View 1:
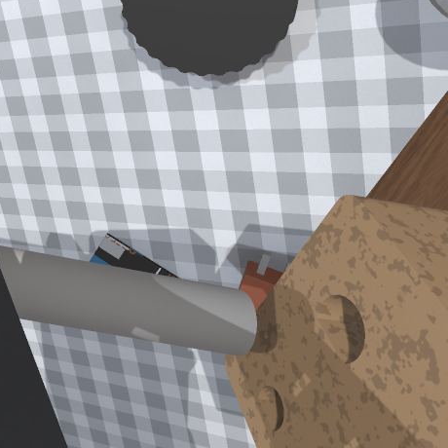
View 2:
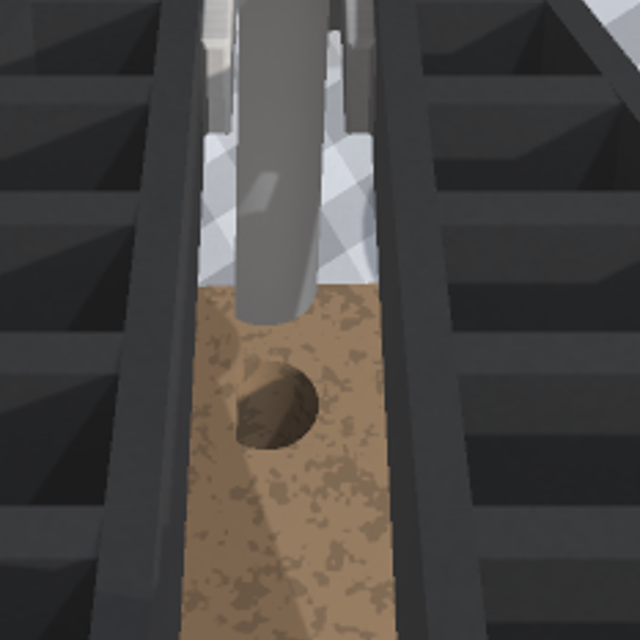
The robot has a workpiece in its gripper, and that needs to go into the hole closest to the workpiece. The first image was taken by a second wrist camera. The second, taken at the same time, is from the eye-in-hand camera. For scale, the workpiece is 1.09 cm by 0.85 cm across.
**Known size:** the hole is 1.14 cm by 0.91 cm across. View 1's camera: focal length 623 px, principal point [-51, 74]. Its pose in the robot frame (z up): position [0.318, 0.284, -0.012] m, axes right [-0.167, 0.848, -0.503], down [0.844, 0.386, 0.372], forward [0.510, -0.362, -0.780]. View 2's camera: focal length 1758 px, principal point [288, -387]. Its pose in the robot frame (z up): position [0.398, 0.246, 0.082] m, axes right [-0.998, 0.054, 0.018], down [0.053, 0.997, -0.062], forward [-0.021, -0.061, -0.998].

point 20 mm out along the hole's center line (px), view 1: [235, 314]
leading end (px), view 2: [265, 284]
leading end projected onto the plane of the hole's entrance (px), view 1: [343, 336]
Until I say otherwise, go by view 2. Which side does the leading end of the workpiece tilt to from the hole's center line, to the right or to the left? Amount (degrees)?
left, 1 degree
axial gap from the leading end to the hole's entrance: 20.1 mm
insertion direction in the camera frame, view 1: [0.98, 0.17, 0.11]
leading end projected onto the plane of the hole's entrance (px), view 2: [266, 415]
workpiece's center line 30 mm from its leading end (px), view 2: [270, 55]
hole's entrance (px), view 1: [339, 328]
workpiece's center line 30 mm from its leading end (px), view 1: [70, 292]
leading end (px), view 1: [237, 321]
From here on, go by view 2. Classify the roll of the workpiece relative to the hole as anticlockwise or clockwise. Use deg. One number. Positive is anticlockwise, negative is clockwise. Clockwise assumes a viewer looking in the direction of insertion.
-1
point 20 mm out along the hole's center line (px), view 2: [266, 274]
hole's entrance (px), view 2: [267, 404]
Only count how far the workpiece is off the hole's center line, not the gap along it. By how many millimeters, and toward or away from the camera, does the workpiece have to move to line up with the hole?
1.4 mm away from the camera.
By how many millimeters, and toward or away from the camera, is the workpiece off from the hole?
1.4 mm toward the camera.
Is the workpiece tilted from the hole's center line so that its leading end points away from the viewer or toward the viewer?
toward
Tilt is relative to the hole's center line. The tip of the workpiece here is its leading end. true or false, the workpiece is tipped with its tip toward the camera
true
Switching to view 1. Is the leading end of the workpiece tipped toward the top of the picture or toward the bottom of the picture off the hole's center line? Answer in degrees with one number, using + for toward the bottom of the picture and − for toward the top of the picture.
2
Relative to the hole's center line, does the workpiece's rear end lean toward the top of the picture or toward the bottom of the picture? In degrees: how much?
up, 2 degrees
